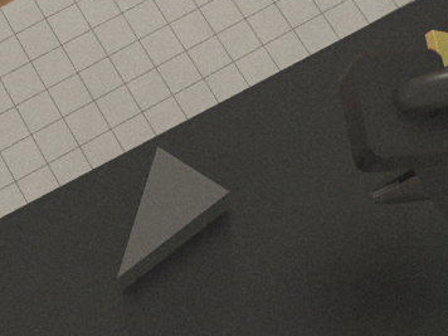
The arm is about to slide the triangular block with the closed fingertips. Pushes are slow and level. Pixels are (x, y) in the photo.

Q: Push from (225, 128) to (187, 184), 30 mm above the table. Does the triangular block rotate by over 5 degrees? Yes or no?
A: No
